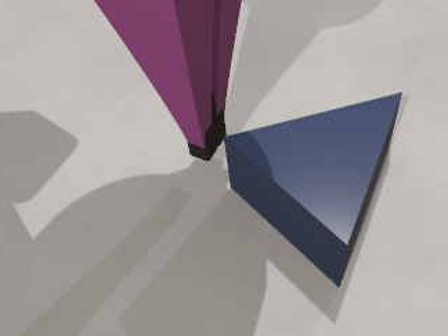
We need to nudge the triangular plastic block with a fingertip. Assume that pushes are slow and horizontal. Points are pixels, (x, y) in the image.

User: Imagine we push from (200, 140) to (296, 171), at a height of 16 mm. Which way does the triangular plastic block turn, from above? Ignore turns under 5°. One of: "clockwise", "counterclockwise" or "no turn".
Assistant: counterclockwise
